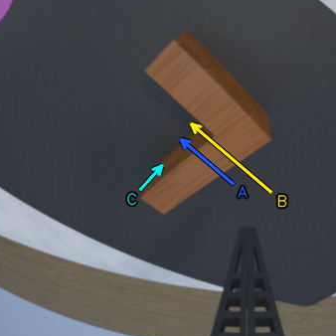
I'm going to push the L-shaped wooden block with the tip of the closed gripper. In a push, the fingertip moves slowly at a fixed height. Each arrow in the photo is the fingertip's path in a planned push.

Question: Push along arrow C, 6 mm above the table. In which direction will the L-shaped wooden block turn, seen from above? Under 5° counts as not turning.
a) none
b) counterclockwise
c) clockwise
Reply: a
